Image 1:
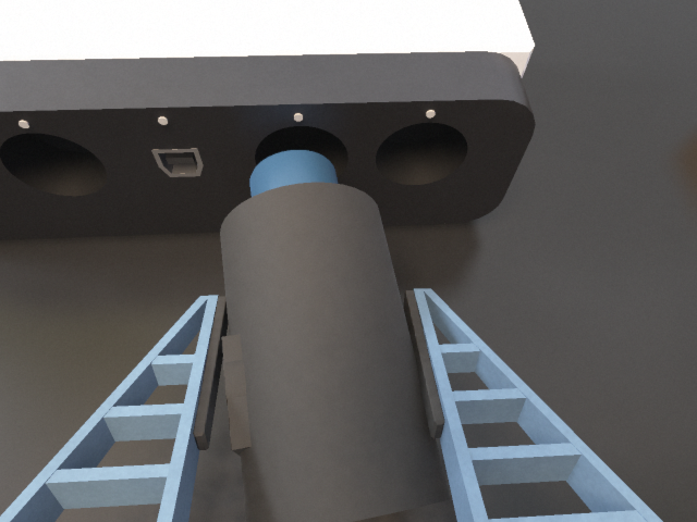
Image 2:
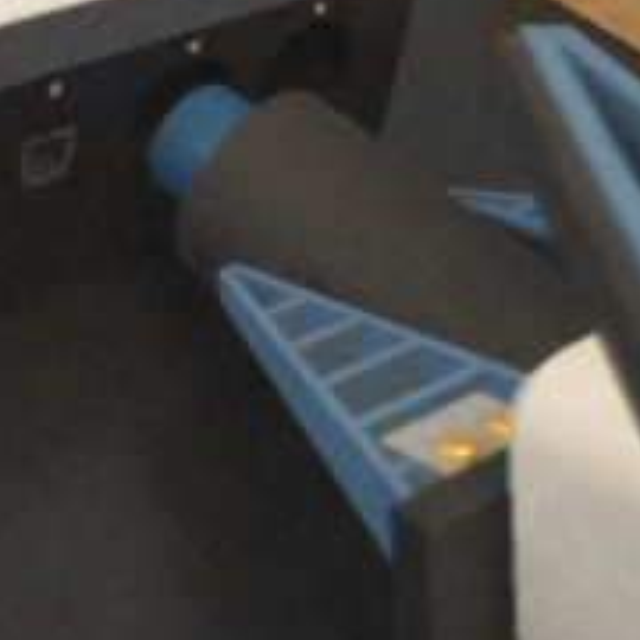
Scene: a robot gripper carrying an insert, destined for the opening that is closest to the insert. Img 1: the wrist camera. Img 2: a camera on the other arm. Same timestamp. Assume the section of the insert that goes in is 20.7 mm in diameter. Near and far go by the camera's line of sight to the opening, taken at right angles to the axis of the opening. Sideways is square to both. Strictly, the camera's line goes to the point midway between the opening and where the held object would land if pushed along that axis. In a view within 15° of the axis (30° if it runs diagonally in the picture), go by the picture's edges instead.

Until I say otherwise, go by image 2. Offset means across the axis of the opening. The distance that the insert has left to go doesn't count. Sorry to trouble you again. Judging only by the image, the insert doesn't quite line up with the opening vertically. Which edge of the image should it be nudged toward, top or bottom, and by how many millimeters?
Top, 1.9 mm
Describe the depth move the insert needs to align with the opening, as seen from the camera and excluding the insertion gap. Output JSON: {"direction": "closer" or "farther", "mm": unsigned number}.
{"direction": "farther", "mm": 1.4}
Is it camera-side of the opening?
Yes.
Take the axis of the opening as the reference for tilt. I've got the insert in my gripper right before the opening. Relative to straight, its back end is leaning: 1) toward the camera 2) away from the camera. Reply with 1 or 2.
2
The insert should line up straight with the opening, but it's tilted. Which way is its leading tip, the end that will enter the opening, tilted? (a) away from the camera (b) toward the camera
b
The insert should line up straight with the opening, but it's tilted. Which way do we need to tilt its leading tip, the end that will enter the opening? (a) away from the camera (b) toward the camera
a
